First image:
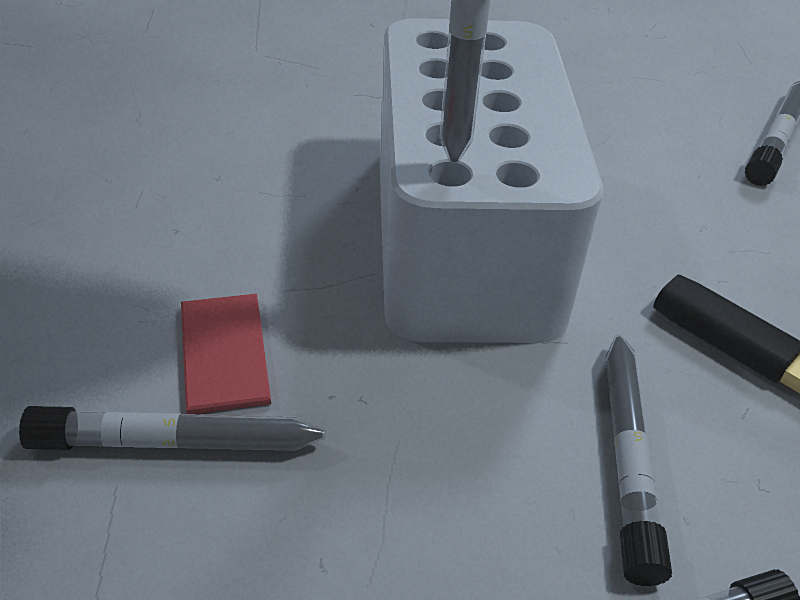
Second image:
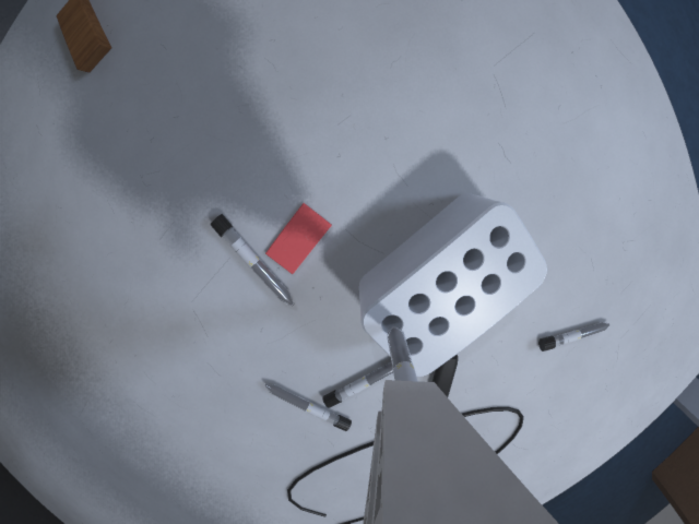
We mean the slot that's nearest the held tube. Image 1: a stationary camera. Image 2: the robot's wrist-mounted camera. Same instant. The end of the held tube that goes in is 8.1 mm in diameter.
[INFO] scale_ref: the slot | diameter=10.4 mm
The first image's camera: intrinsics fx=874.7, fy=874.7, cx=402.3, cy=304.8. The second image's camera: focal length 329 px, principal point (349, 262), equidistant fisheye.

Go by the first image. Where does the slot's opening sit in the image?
(450, 172)

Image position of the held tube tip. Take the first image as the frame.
(453, 162)

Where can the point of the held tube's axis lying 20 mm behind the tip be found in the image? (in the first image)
(461, 91)

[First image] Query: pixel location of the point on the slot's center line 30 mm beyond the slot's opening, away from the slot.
(462, 63)

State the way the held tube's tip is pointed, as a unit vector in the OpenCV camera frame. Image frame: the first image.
[-0.05, 0.70, 0.71]

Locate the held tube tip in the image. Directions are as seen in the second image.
(393, 328)

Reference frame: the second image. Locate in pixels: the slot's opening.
(392, 325)

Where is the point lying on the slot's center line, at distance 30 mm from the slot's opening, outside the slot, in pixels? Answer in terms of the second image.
(400, 358)

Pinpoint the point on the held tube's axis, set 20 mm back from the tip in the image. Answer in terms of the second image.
(399, 350)

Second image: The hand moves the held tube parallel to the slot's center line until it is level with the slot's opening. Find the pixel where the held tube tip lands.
(393, 325)

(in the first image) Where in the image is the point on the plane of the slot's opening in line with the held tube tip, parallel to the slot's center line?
(452, 172)

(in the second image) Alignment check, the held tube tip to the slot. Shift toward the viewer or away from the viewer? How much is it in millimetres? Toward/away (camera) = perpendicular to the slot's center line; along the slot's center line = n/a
0 mm

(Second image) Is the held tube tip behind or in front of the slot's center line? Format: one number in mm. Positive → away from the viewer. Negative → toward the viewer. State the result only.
0
